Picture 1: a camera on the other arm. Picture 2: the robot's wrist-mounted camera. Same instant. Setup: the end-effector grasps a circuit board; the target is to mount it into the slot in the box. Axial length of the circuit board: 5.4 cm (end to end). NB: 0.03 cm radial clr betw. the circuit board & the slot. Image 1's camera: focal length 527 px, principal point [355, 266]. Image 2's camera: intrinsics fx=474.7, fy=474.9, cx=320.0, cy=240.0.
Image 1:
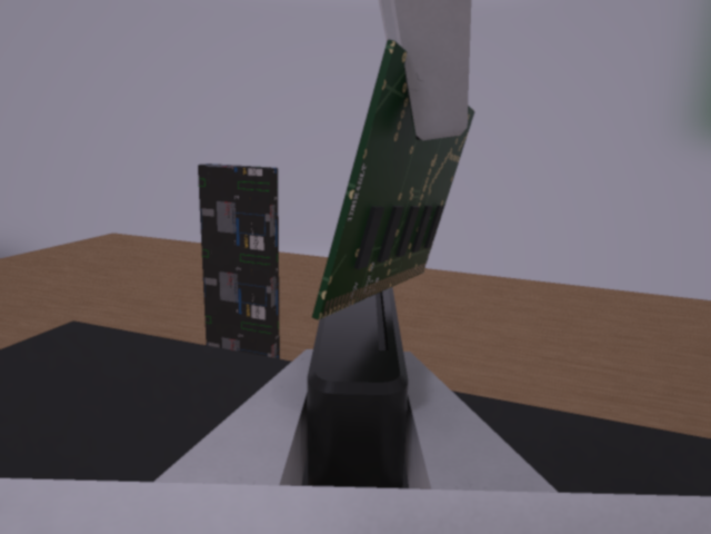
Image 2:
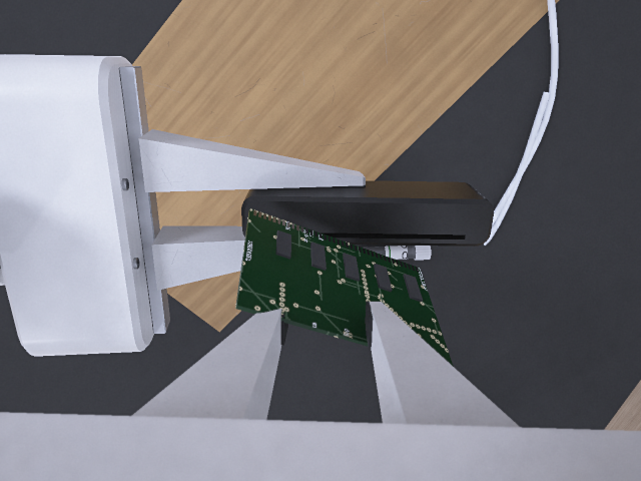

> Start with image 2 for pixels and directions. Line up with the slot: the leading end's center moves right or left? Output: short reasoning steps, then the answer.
Leading end at [338, 240], slot at [373, 236]
Gap along the axis ≈ 6.3 mm
Pushed straight in, it lands at [338, 235]
Its miss has a component of 34.3 px left
Scale that way ≈ 2.34 px/mm
Offset = 34.3 / 2.34 = 14.7 mm
So: Right
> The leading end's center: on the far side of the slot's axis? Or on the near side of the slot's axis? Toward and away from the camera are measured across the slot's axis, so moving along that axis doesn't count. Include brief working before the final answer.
Image 2: leading end at [338, 240], slot at [373, 236]
Image 1: leading end at [381, 290], slot at [379, 293]
Let g be the gap along the axis, d the offset away from image 2's camera, and s the offset to the right in image 2
s ≈ -14.6 mm
In image 2 it looks -2.2 mm out along the axis: 0.37 g + 0.92 d + 0.09 s = -2.2
In image 1 it looks 1.0 mm out along the axis: 0.95 g + 0.09 d + 0.31 s = 1.0
Solving: g = 6.1 mm, d = -3.4 mm
So: Near side
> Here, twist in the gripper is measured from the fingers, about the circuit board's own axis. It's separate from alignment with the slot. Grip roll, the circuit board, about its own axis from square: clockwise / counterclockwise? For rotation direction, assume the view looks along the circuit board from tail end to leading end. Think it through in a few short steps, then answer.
Across its leading end, its midline runs from [253, 211] to [415, 267]
Square in the fingers, that would run from [248, 242] to [427, 239]
So it's rolled about 24° clockwise
So: Clockwise
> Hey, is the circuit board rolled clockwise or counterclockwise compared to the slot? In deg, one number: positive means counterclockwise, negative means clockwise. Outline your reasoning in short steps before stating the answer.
Across its leading end, its midline runs from [253, 211] to [415, 267]
Matched to the slot, that would run from [248, 241] to [427, 240]
So it's rolled about 23° clockwise
So: -23
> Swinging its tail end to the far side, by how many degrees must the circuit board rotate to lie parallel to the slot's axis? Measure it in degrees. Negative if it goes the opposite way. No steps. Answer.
-15
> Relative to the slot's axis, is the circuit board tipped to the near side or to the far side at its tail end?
Far side
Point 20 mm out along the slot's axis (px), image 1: [381, 228]
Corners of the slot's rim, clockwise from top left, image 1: [373, 259], [379, 259], [388, 348], [379, 348]
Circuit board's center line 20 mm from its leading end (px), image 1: [402, 219]
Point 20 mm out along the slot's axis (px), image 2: [379, 254]
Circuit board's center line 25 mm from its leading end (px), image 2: [344, 280]
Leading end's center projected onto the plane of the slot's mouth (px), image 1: [380, 311]
